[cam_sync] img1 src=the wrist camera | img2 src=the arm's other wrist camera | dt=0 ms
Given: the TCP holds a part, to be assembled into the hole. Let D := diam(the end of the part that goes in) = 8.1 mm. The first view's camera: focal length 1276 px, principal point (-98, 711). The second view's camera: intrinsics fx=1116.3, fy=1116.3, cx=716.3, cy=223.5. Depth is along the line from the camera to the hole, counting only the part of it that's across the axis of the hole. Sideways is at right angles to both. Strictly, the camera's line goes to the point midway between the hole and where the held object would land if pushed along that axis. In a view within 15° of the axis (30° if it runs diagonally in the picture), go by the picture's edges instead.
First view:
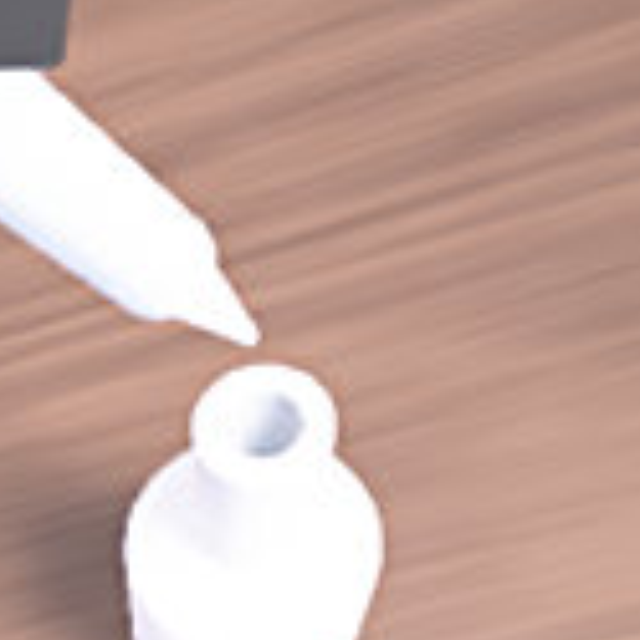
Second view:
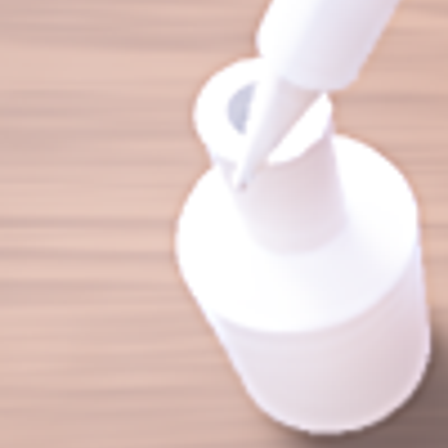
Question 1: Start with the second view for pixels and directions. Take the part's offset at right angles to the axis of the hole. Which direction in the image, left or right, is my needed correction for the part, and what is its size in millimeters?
Right, 5.9 mm

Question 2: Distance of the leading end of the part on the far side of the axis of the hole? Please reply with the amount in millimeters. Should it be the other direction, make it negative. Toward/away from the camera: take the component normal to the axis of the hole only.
-10.7

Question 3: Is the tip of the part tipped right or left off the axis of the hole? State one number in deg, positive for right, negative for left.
-27

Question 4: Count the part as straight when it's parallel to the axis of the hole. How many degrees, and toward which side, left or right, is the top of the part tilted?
27 degrees, right
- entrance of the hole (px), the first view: (263, 424)
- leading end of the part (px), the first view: (249, 336)
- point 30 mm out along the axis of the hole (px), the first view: (280, 272)
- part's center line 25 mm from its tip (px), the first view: (170, 273)
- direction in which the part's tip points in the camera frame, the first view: [0.57, 0.03, 0.82]
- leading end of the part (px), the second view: (239, 186)
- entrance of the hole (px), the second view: (263, 109)
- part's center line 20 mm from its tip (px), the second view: (290, 89)
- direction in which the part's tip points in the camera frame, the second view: [-0.57, 0.54, 0.62]
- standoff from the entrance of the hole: 0.5 mm
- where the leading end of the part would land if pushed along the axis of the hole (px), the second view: (239, 188)
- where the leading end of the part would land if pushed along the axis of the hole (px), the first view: (249, 338)

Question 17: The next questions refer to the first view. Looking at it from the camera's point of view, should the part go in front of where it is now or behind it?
front

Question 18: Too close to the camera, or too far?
Too far.
